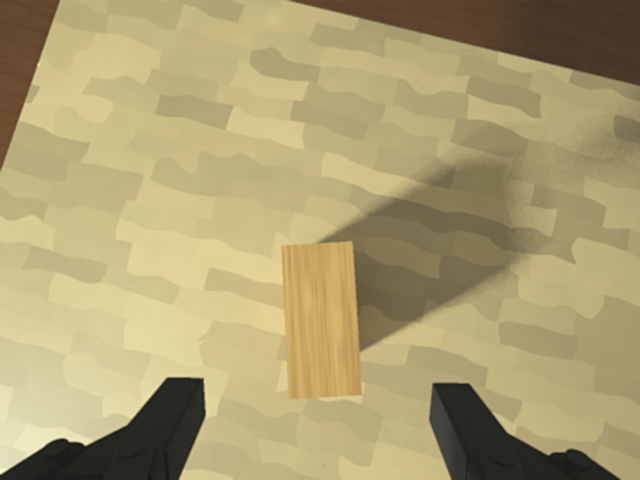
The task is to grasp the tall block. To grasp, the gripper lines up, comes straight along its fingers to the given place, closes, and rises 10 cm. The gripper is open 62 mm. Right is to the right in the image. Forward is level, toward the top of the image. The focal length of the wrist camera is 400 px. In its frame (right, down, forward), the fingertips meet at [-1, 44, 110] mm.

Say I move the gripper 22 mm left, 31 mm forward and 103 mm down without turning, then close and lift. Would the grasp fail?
Yes

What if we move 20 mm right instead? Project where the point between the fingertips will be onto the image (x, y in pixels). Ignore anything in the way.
[390, 399]

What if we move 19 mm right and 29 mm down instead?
[373, 374]
